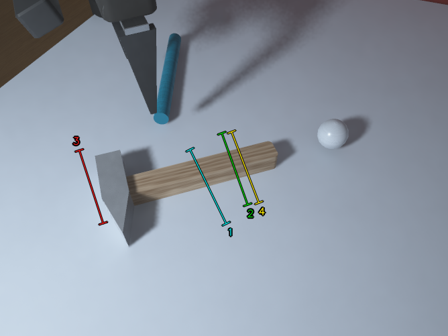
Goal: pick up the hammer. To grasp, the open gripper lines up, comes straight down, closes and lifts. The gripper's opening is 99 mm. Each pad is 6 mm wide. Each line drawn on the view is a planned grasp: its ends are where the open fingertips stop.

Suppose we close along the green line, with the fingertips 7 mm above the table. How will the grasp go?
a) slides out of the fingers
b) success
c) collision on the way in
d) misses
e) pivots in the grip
e
